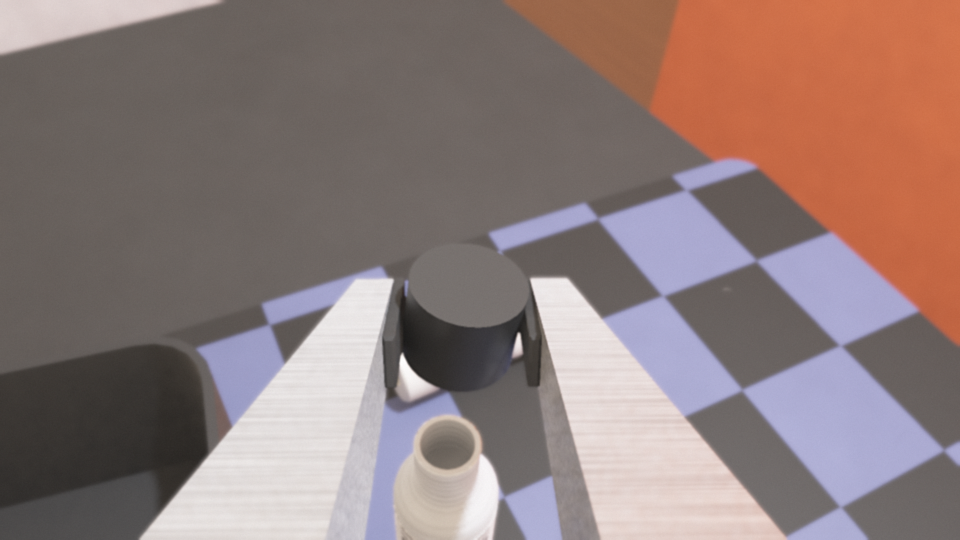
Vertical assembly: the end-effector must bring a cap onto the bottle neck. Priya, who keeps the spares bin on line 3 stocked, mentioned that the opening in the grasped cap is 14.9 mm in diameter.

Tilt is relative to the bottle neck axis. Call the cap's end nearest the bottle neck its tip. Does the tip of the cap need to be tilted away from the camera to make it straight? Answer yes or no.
yes

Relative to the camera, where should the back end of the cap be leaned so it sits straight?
Toward the camera

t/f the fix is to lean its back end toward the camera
true

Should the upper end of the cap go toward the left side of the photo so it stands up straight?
Yes

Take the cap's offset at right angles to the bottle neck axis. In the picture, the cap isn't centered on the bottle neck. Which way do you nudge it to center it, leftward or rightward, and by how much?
Leftward, 0.9 mm

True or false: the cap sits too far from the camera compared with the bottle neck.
True

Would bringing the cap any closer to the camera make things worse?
No
